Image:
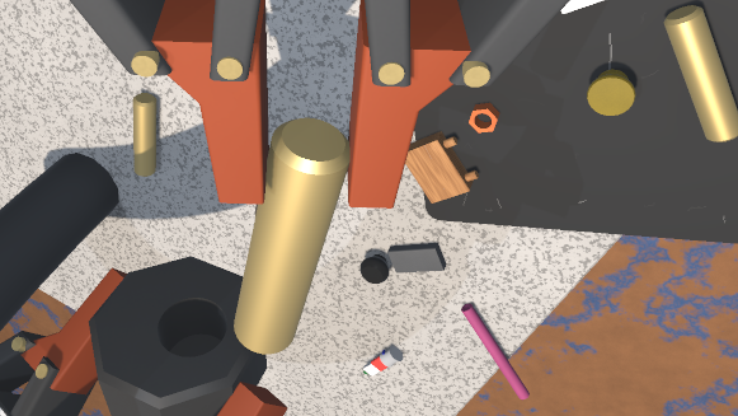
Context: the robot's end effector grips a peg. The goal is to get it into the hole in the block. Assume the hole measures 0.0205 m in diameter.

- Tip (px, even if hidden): (264, 330)
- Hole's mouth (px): (192, 326)
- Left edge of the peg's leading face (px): (240, 331)
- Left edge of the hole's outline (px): (157, 331)
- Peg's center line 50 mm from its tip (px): (293, 216)
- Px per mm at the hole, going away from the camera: 2.9
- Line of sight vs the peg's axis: 34 deg
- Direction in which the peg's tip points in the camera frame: [-0.19, 0.71, 0.68]
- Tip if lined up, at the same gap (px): (192, 323)
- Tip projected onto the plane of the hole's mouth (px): (264, 332)
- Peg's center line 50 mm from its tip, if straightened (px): (259, 214)

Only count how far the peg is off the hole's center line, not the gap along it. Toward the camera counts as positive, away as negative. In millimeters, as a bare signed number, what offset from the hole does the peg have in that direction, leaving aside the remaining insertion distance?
5.5

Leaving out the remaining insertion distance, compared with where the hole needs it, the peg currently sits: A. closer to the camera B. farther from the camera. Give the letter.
A

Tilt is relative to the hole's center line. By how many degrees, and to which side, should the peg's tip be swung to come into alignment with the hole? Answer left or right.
9 degrees, right

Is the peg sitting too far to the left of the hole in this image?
No

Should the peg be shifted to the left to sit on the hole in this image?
Yes
